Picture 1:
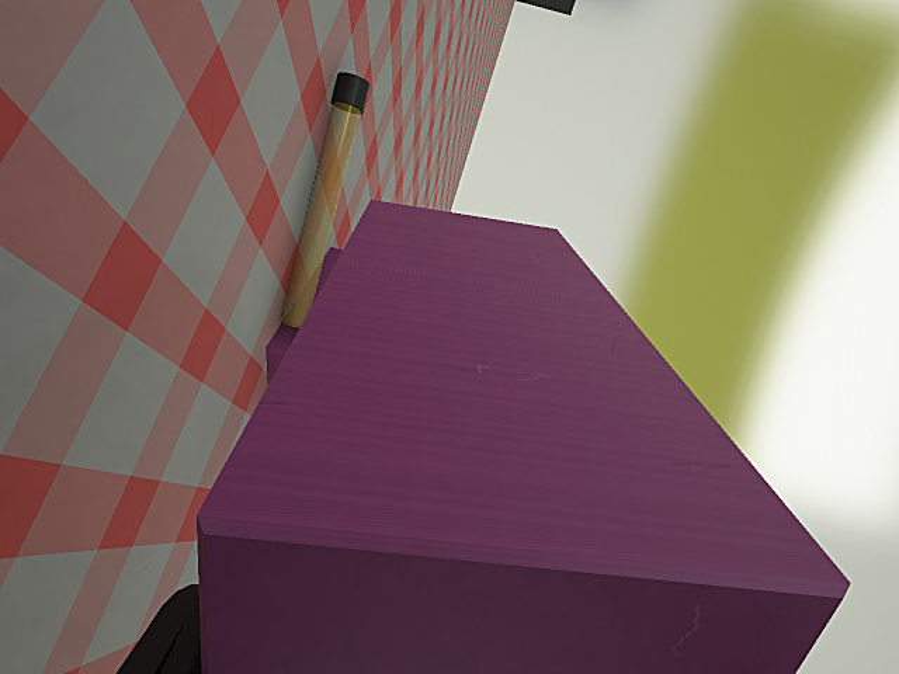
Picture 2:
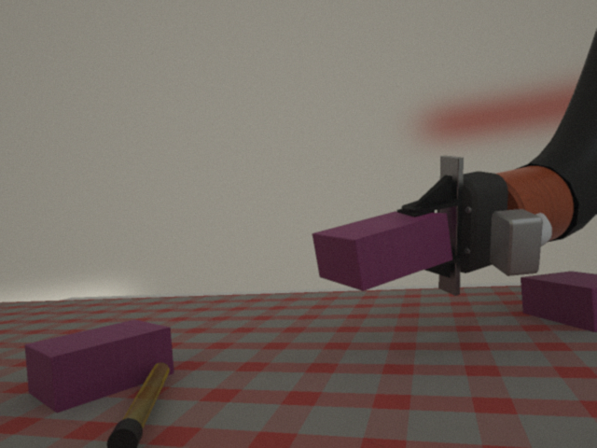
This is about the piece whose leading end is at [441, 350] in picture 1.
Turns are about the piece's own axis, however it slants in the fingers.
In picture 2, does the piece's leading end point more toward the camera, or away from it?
toward
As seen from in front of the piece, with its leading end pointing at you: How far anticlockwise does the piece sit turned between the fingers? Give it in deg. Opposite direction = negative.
9
